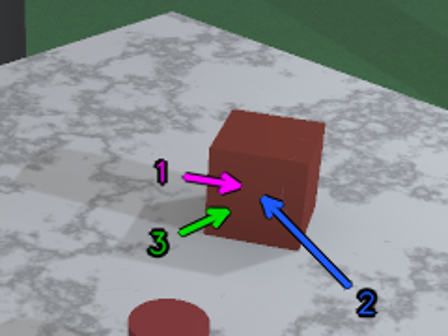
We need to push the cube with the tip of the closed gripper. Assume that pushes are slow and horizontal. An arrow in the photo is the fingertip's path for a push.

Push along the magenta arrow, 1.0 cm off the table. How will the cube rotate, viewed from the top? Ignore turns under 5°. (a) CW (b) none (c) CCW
a
